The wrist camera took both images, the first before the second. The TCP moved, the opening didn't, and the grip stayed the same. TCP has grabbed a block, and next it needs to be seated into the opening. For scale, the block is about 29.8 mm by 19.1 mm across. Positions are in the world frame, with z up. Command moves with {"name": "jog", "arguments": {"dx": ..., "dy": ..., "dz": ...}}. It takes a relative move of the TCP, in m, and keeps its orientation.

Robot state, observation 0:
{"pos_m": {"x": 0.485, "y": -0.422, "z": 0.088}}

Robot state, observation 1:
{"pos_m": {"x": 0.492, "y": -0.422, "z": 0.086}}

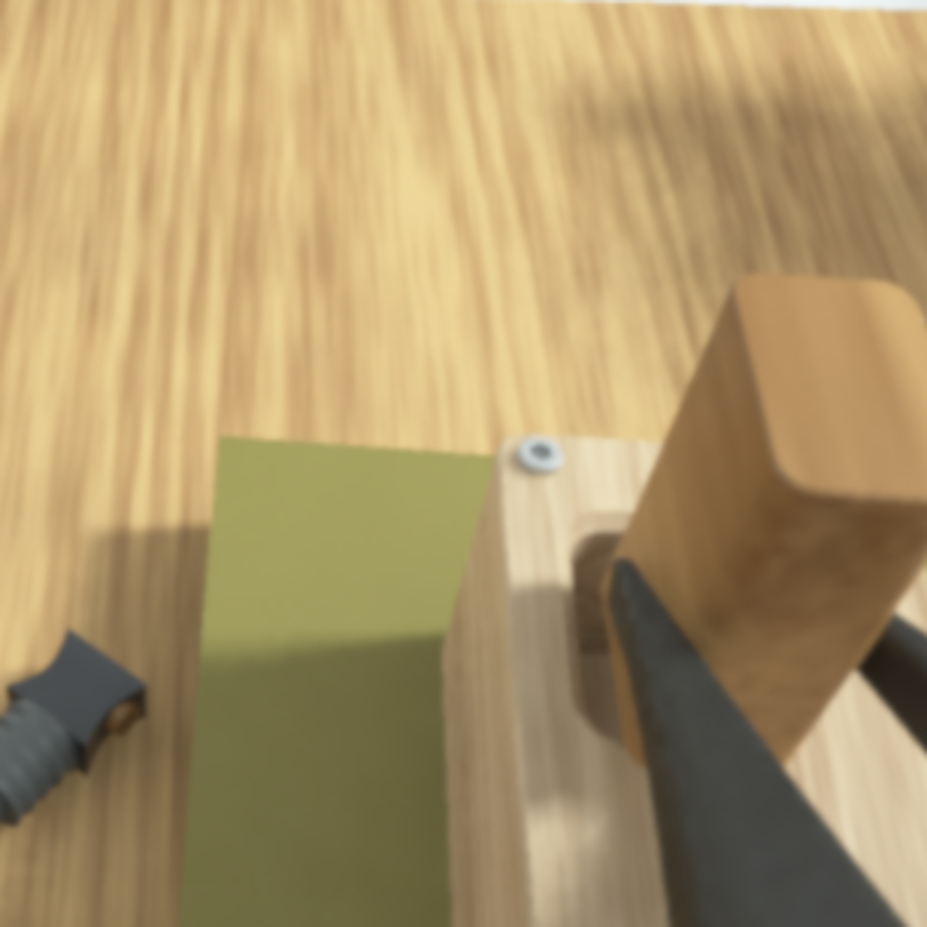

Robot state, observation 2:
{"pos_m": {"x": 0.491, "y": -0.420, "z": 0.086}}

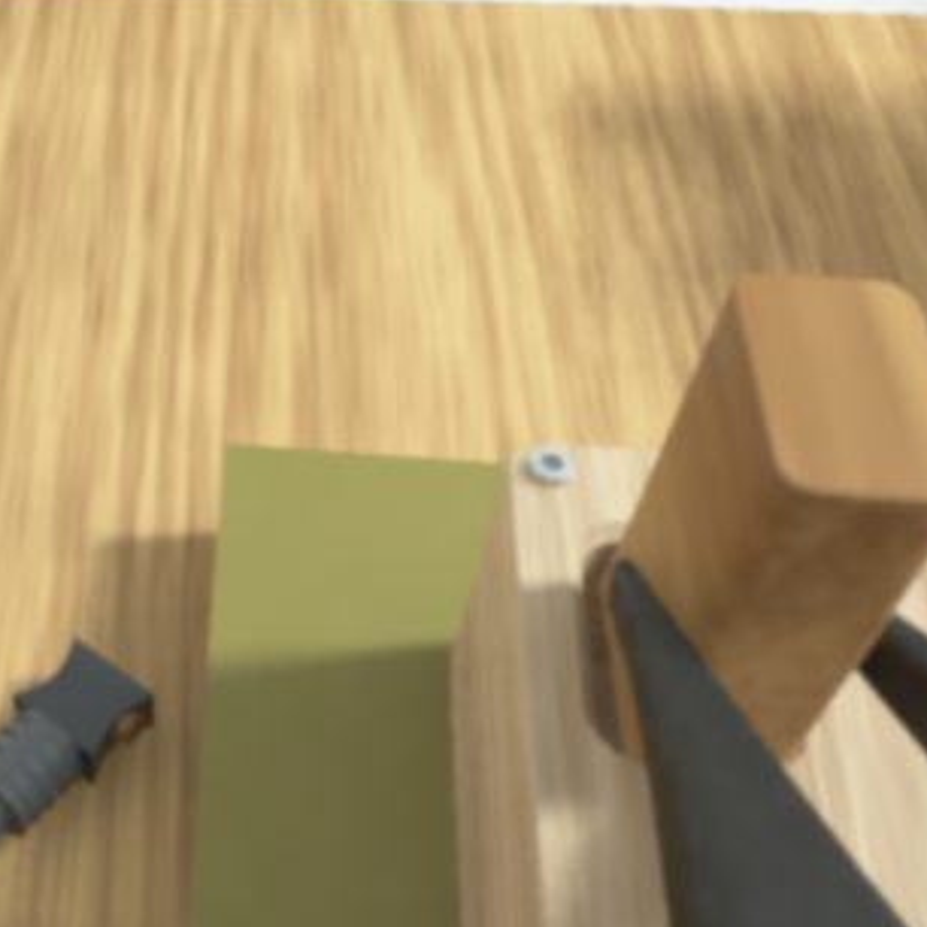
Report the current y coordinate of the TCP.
-0.420 m
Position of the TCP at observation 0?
{"x": 0.485, "y": -0.422, "z": 0.088}
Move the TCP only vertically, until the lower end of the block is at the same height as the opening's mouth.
{"name": "jog", "arguments": {"dx": 0.000, "dy": 0.000, "dz": 0.000}}
